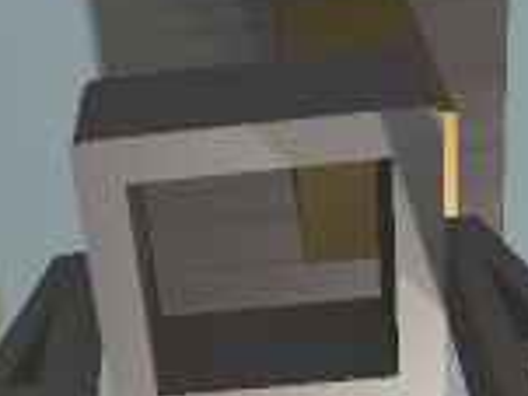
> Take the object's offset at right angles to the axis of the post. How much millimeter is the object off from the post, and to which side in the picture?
13.5 mm to the left

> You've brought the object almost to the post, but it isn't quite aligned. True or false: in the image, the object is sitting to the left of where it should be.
True

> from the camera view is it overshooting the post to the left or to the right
to the left
